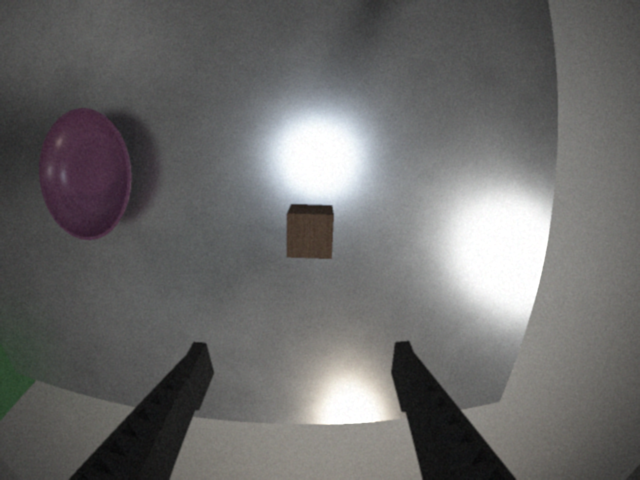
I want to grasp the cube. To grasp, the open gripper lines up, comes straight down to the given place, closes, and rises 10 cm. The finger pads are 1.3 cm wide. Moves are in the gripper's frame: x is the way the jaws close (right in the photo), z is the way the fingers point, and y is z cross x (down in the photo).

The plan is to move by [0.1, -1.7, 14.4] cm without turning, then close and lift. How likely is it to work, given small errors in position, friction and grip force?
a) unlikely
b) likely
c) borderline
b
